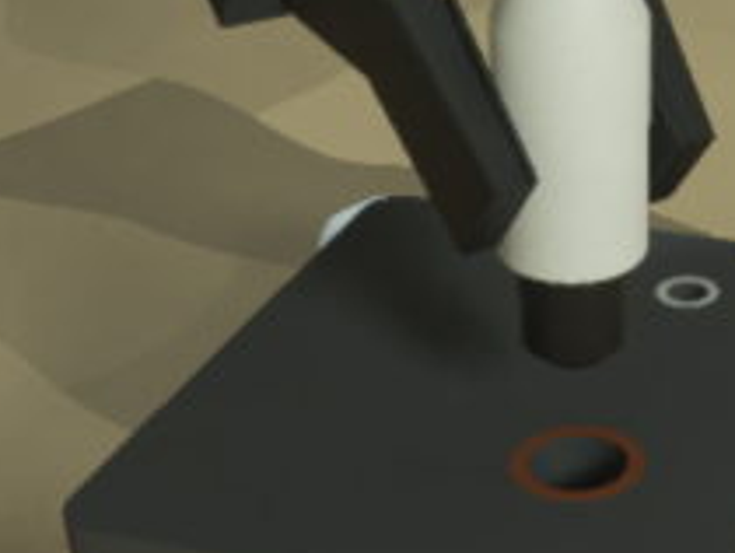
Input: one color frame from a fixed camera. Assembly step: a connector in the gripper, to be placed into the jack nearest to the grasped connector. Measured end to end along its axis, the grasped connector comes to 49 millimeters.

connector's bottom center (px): (573, 348)
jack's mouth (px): (577, 462)
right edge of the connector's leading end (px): (609, 348)
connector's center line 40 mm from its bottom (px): (569, 29)
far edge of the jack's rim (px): (576, 435)
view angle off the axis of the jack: 57°
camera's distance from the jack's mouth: 24.1 cm
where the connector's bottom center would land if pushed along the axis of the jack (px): (577, 463)
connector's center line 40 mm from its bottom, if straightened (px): (559, 22)
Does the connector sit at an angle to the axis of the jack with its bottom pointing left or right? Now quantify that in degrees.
left, 1°
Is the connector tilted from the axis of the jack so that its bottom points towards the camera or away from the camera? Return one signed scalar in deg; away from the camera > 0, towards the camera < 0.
+3
